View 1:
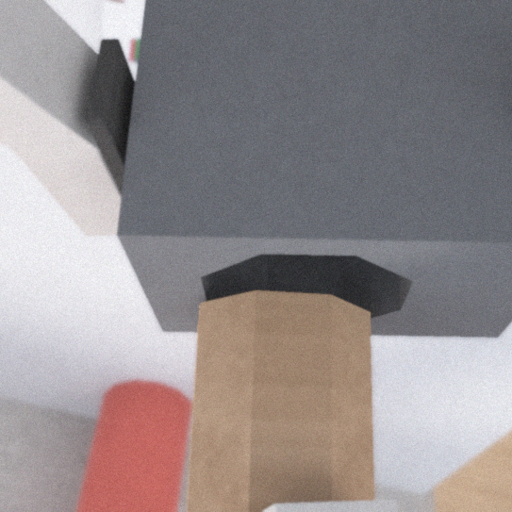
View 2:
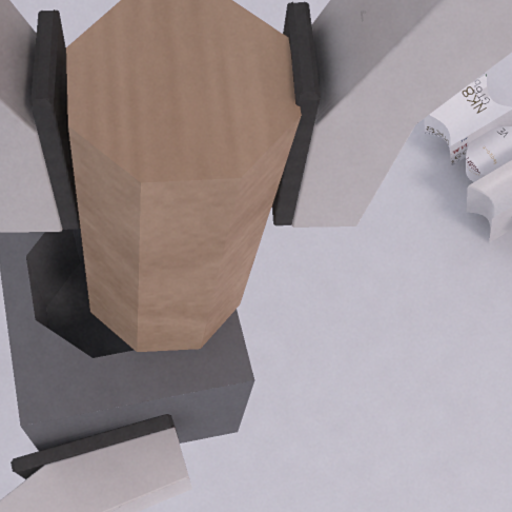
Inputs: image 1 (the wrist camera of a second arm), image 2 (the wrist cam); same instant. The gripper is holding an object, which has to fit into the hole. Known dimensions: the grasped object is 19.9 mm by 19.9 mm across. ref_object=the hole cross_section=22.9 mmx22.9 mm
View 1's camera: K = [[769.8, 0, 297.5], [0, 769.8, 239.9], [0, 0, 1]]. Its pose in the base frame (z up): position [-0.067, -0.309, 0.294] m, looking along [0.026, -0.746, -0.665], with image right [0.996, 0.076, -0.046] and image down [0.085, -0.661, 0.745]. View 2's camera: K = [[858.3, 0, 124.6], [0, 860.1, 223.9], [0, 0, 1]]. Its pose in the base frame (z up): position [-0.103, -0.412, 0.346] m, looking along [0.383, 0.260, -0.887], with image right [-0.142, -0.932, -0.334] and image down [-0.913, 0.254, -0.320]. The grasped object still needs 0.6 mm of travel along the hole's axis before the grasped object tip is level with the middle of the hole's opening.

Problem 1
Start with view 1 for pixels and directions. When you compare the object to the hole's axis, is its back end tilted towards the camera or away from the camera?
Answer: Away

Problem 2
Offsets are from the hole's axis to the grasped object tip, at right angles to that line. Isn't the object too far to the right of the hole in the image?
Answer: No

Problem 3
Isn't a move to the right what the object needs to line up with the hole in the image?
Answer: Yes

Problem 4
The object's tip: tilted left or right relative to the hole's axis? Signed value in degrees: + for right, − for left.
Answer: 0

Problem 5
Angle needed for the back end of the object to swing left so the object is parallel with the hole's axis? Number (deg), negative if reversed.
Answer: 0

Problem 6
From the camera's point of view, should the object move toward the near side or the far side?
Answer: Toward the near side.

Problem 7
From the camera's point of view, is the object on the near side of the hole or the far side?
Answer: The far side.
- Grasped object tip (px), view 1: [281, 317]
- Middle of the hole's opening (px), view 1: [305, 294]
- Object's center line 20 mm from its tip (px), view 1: [278, 491]
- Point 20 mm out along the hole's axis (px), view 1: [304, 477]
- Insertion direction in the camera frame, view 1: [0.01, -0.91, 0.41]
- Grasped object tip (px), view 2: [163, 279]
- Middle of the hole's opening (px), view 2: [113, 271]
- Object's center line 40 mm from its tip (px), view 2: [178, 115]
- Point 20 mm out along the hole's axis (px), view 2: [102, 206]
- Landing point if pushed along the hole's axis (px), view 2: [163, 281]
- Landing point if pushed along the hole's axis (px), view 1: [282, 312]
